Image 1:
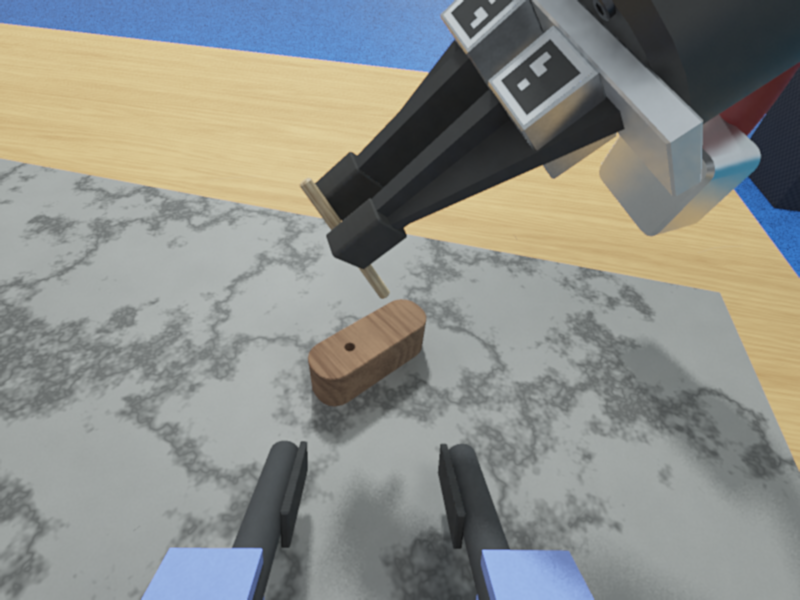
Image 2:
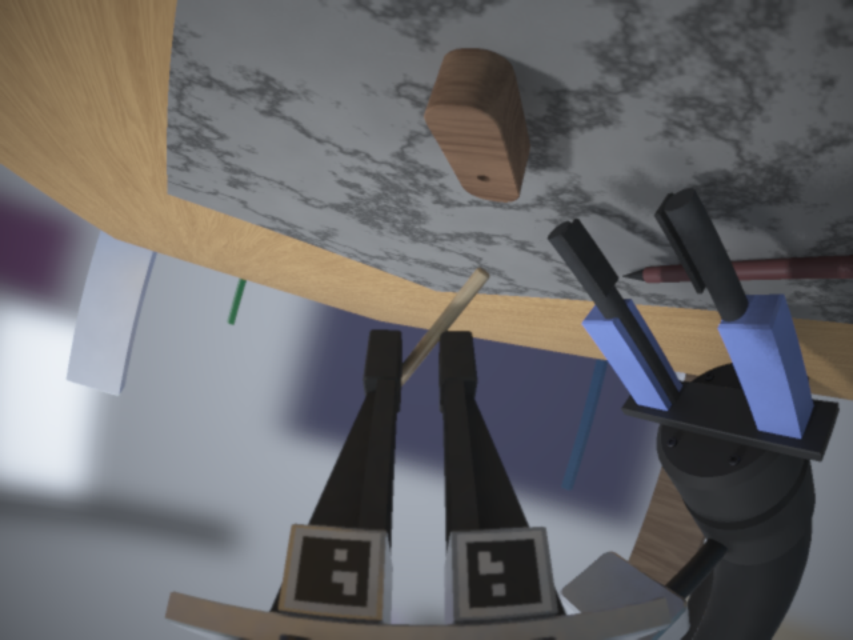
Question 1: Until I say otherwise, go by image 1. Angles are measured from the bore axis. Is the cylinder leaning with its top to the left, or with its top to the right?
Top to the left
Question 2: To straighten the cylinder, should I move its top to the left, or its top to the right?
Top to the right
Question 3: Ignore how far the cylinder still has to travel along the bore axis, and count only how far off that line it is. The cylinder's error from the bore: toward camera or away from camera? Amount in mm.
Toward camera, 2 mm.
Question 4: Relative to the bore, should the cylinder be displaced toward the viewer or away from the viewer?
Away from the viewer
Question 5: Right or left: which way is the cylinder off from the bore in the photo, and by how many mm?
Right, 13 mm
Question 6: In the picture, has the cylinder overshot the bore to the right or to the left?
It has overshot to the right.
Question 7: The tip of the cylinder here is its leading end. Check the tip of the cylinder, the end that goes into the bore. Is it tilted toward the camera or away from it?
Toward the camera
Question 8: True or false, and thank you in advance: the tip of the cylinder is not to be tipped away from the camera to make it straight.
False
